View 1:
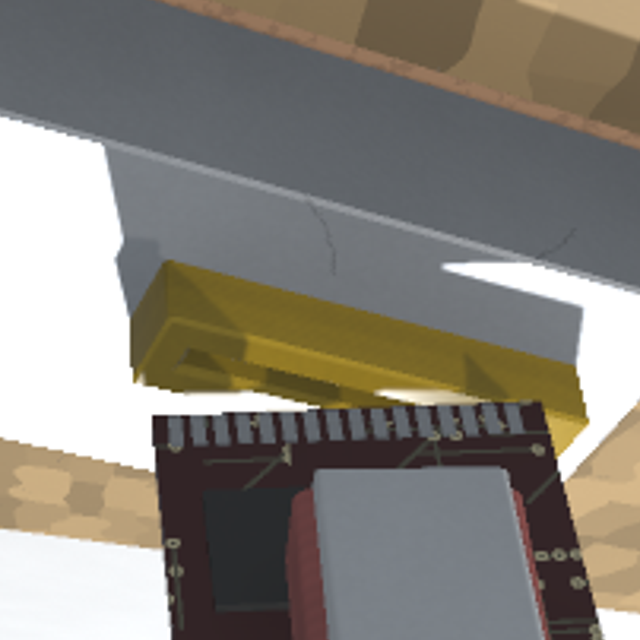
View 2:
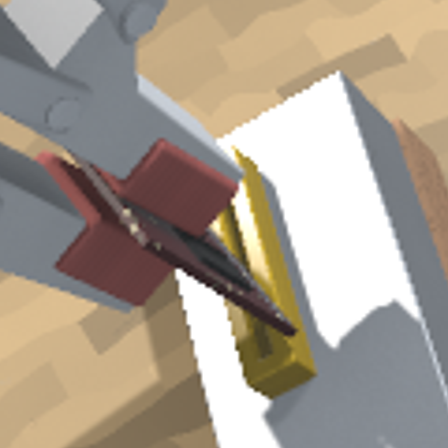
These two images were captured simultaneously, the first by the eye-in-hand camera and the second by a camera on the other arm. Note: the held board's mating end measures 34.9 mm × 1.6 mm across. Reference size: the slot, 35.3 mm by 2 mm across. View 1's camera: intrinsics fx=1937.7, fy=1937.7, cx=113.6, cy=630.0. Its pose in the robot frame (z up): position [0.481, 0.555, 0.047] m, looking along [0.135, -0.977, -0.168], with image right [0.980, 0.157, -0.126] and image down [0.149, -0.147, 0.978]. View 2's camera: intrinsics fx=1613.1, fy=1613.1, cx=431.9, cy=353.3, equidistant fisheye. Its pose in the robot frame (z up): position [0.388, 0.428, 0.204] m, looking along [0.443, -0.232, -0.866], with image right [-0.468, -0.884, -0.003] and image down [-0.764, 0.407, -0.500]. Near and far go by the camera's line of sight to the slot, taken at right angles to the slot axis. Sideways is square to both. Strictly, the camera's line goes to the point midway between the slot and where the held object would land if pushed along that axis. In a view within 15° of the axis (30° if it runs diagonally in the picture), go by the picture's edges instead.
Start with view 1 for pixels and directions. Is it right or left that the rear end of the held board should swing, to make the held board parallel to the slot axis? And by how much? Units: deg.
left, 1°
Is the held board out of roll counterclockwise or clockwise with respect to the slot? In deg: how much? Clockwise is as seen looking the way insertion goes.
counterclockwise, 21°
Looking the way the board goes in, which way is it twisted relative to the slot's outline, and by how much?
Counterclockwise, 21°
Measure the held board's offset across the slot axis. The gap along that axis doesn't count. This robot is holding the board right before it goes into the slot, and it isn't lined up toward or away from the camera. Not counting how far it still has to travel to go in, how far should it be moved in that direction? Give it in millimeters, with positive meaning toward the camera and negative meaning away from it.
-1.1 mm
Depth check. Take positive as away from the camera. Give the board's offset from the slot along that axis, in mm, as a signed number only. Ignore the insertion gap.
-1.1
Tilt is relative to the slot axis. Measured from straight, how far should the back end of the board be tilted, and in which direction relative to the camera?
2°, away from the camera
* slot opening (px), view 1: (366, 405)
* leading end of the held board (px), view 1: (346, 412)
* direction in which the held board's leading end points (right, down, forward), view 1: [-0.06, -0.80, 0.60]
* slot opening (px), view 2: (238, 259)
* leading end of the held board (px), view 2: (237, 267)
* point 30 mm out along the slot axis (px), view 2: (129, 177)
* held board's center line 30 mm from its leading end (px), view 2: (118, 190)
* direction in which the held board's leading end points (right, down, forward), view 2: [0.47, 0.32, 0.82]
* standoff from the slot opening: 1.4 mm
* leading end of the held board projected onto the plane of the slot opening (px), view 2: (242, 270)
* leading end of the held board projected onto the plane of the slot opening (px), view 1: (344, 400)
